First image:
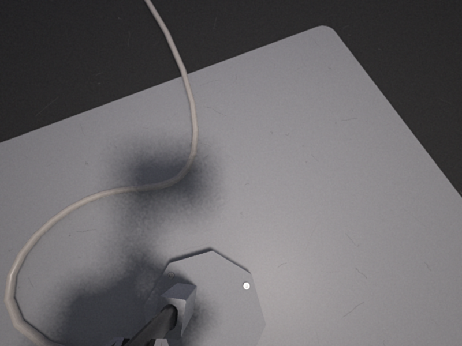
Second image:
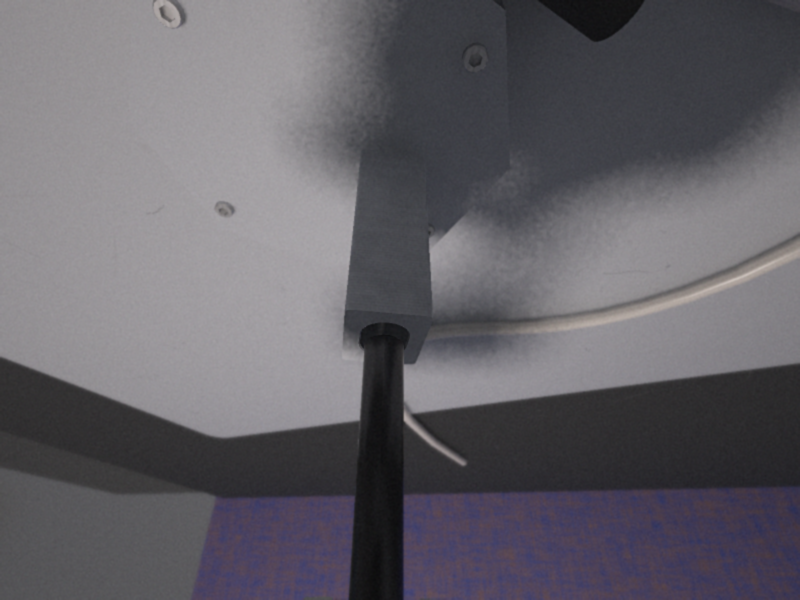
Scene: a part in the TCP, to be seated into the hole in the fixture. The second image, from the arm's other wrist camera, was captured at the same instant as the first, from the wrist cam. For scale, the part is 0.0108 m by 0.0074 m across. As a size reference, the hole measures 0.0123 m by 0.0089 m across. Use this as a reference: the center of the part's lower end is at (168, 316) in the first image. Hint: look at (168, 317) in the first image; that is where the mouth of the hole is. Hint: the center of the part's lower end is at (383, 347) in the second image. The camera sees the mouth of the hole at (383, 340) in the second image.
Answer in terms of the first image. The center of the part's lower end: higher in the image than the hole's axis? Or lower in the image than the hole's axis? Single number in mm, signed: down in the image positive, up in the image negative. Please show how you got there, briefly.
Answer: Tip at (168, 316), hole at (168, 317)
Gap along the axis ≈ 1.0 mm
Pushed straight in, it lands at (169, 315)
Its miss has a component of 2.1 px up in the image
Scale that way ≈ 2.12 px/mm
Offset = 2.1 / 2.12 = 1.0 mm
Final answer: -1.0

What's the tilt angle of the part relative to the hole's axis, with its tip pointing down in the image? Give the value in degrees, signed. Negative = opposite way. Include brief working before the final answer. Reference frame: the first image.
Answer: Tip at (168, 316)
30 mm back along its center line: (149, 337)
If it were straight, that would be at (149, 338)
The difference has a component of 0.3 px up in the image
At about 2.87 px/mm, that's 0.3 / 2.87 = 0.1 mm
Its rear end leans asin(0.1 / 30) = 0° that way
Final answer: 0

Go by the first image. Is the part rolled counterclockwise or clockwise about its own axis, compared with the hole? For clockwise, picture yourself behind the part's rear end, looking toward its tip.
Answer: Counterclockwise
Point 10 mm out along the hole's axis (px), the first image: (163, 323)
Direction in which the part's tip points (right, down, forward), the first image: [0.01, 0.30, 0.95]
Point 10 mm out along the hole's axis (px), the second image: (382, 390)
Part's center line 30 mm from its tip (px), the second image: (378, 528)
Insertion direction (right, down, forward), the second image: [0.02, -0.82, 0.58]
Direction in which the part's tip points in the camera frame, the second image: [0.02, -0.82, 0.57]
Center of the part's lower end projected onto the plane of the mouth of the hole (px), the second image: (384, 342)
